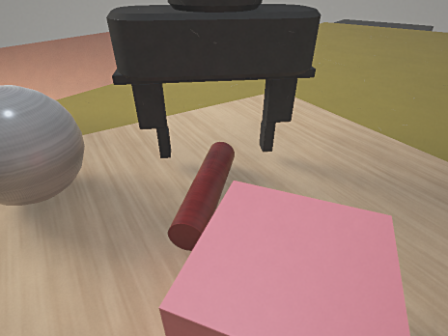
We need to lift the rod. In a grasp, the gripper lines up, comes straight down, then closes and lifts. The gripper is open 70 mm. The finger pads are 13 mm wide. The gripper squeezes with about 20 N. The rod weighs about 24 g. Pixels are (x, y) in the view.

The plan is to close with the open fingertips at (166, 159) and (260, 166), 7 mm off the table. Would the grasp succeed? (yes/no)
yes
